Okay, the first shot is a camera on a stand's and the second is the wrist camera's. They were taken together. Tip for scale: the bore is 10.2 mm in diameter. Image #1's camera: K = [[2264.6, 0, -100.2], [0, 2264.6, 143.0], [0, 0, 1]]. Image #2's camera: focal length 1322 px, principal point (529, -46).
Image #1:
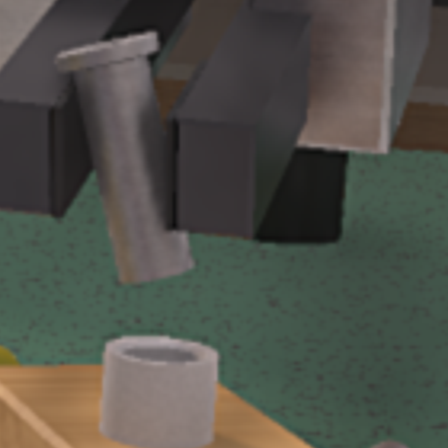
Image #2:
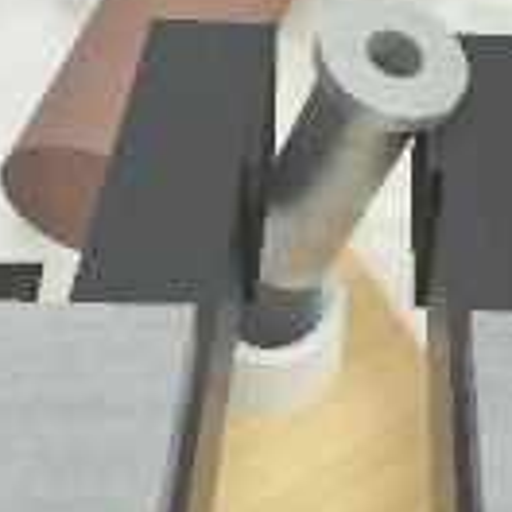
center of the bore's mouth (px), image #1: (161, 350)
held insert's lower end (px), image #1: (156, 273)
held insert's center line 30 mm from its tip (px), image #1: (105, 45)
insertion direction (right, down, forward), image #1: [-0.05, 0.99, 0.16]
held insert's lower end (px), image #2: (287, 244)
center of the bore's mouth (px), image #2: (273, 299)
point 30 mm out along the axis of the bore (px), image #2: (272, 119)
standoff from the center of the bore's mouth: 10 mm
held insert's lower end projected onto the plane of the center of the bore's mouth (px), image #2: (287, 298)
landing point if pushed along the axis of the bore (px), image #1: (151, 349)
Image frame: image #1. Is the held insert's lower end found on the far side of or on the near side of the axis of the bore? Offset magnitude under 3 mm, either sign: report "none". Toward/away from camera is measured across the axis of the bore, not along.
none
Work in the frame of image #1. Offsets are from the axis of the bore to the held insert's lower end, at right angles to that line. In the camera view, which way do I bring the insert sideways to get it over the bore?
To the right
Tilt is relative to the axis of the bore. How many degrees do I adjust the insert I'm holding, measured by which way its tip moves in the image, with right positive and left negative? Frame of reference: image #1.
-17°
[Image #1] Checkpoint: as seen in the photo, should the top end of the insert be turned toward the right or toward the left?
right
